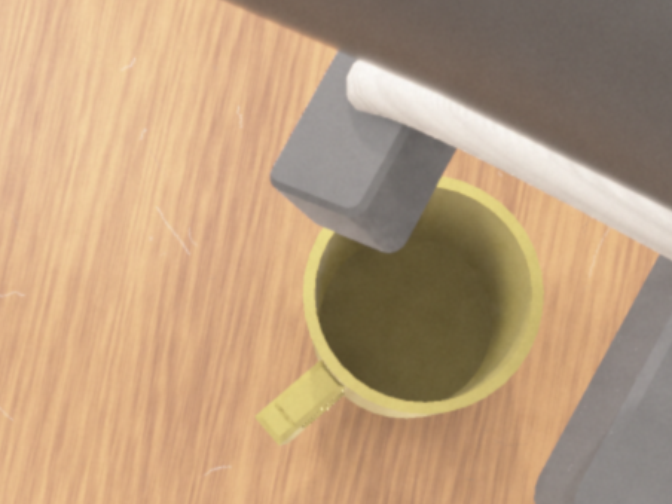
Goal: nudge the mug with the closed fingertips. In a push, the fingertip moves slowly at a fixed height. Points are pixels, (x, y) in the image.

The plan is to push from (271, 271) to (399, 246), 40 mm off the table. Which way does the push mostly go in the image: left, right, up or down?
right

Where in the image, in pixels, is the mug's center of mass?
(398, 323)

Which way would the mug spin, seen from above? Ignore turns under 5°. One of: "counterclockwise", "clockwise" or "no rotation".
clockwise
